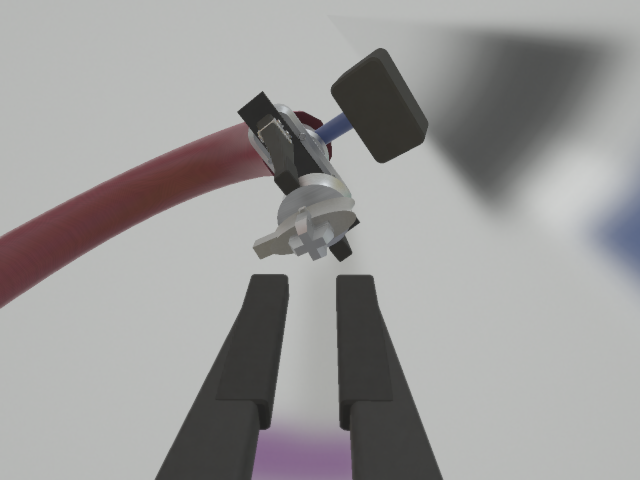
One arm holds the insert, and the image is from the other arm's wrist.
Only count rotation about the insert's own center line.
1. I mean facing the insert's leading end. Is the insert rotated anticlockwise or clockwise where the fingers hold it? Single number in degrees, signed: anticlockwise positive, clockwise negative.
-10

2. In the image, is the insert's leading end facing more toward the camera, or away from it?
Toward
